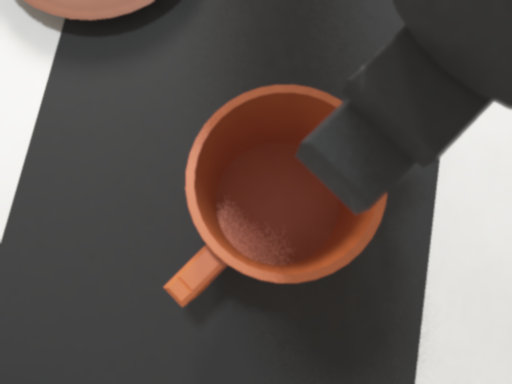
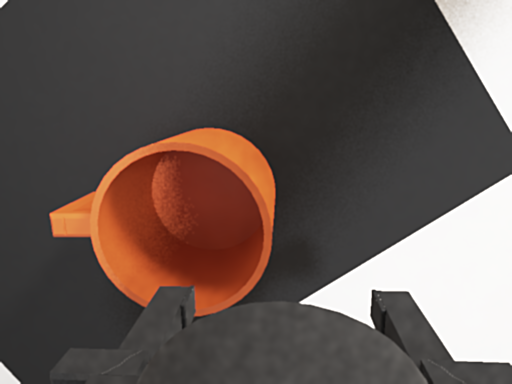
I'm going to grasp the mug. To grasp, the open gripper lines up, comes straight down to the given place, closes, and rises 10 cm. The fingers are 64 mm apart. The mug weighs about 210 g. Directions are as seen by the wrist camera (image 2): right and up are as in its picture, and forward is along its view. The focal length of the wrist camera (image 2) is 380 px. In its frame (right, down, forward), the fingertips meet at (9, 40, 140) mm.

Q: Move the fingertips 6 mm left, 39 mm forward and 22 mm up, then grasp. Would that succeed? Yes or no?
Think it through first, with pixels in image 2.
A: Open fingertips: (196, 230) and (332, 231)
Their height above the table: 72 mm
Way in: clear.
The fingers overlap it by 8 mm from their tips.
Width at the pads: 4 mm
Once gripped, the pads press on it about 5° from head-on.
Weight: about 210 g
Center of mass: (191, 206), 46 mm horizontally from the middle of where it's gripped
The pads can hold that.
Answer: Yes
